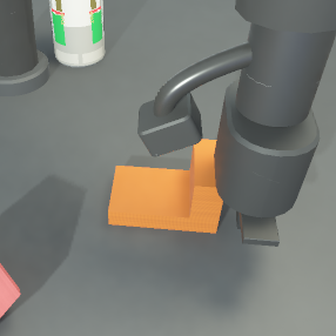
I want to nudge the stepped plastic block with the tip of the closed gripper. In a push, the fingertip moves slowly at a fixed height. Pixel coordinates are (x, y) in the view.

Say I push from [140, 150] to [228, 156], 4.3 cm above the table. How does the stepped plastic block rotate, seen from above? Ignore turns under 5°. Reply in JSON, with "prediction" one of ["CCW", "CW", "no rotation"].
{"prediction": "CW"}
